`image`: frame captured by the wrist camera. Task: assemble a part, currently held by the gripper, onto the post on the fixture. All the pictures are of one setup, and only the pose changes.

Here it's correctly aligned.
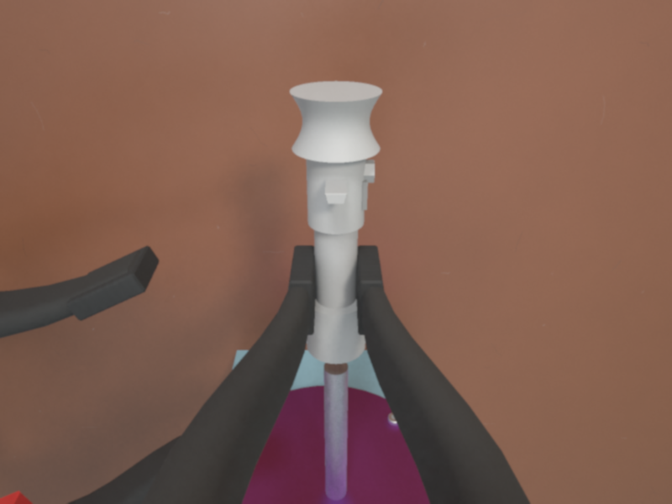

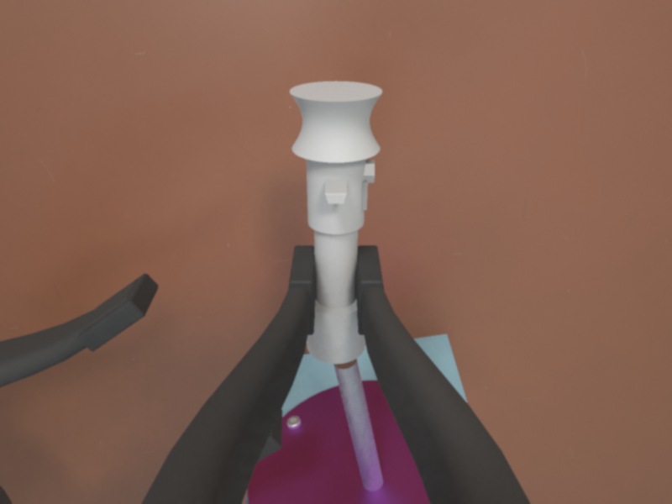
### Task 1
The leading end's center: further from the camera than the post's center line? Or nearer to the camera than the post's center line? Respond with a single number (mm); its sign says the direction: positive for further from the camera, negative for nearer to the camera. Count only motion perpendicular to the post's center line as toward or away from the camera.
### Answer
-4.0

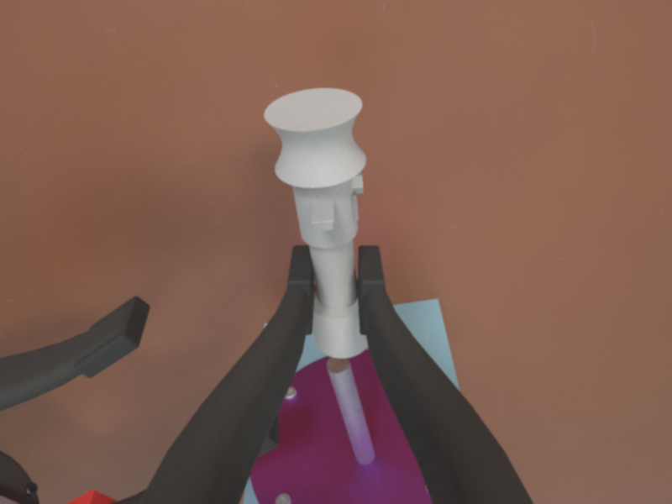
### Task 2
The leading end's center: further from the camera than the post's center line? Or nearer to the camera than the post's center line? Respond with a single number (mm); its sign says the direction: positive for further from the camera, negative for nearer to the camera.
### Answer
-1.3
